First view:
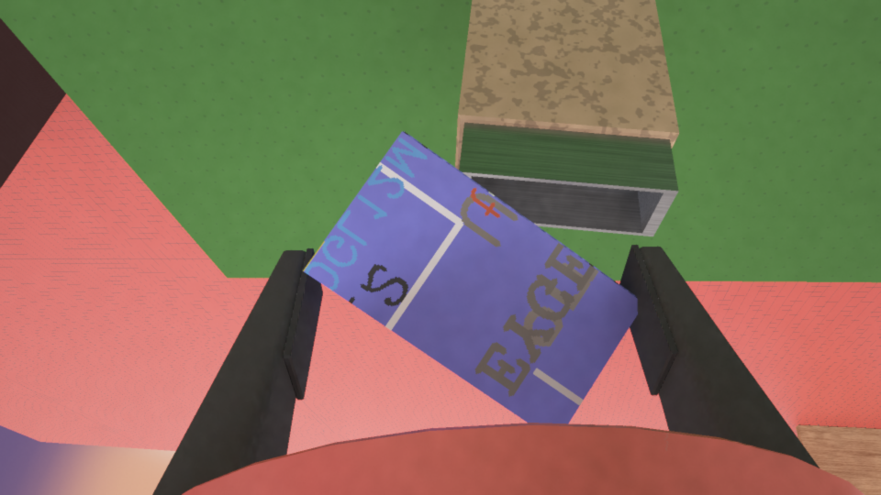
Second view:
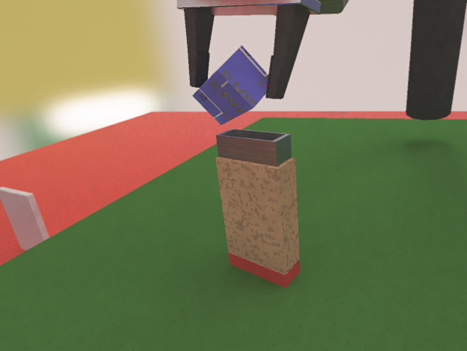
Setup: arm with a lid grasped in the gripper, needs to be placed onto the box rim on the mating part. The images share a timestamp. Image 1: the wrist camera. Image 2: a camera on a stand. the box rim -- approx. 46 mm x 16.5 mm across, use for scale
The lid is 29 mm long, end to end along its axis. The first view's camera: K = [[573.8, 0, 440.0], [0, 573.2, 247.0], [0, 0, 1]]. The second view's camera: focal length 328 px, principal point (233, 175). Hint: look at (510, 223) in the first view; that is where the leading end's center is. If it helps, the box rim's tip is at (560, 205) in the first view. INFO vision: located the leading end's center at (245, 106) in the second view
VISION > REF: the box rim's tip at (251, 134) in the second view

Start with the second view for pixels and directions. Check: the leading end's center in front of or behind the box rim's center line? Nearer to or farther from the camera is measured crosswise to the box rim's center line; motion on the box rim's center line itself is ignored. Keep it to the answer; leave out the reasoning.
behind

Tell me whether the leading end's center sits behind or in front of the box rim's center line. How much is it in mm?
behind, 17 mm

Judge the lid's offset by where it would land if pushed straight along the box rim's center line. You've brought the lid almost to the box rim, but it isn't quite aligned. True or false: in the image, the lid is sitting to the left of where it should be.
True

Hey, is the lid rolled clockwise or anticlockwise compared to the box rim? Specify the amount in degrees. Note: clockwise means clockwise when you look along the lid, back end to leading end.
clockwise, 18 degrees

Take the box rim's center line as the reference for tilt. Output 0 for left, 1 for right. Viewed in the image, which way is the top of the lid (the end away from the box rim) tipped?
0

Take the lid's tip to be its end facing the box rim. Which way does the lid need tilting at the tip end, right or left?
Left

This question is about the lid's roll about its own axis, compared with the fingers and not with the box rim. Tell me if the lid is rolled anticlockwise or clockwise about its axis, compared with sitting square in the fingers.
clockwise
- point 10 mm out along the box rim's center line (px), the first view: (561, 242)
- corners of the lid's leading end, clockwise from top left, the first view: (403, 129), (645, 302), (595, 296), (396, 156)
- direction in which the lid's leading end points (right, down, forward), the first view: [0.56, -0.82, 0.10]
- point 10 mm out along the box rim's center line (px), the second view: (250, 118)
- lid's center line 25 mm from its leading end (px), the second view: (218, 77)
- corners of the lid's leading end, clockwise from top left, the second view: (239, 104), (275, 82), (253, 108), (221, 125)
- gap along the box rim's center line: 15 mm
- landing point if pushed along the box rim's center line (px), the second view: (247, 128)
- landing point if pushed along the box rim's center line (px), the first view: (513, 165)

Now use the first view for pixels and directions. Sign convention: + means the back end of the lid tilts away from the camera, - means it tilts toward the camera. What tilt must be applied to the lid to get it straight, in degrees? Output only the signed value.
-21

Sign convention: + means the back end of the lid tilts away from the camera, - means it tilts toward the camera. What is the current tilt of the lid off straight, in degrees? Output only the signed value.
+21
